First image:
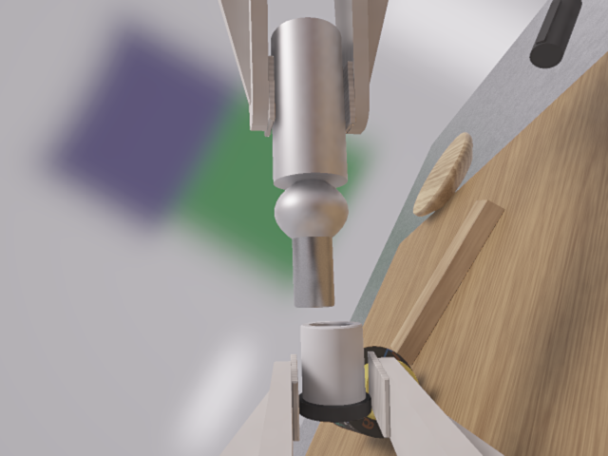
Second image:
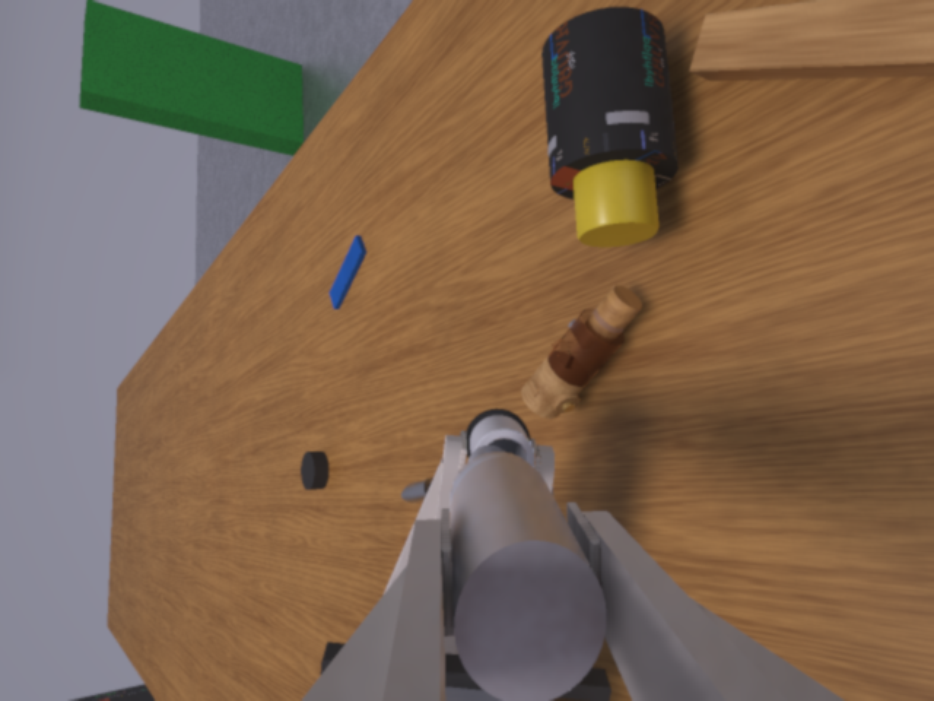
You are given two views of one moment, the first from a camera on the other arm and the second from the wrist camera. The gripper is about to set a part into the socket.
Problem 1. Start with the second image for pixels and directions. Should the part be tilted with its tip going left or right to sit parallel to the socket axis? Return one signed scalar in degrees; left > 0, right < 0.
0
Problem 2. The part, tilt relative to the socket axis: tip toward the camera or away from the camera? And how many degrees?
1° toward
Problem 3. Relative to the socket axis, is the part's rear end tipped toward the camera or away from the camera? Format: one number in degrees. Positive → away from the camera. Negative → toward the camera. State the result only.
1
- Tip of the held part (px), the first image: (314, 306)
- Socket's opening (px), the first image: (331, 324)
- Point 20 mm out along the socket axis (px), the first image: (328, 255)
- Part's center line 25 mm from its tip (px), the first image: (311, 222)
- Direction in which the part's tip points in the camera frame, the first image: [0.03, 0.99, -0.13]
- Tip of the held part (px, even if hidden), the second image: (488, 465)
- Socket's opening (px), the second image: (504, 460)
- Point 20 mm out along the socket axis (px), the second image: (512, 480)
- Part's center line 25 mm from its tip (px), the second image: (496, 495)
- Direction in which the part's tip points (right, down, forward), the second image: [-0.03, -0.09, 1.00]
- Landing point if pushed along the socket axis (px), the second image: (487, 460)
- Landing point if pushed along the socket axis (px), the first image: (315, 324)
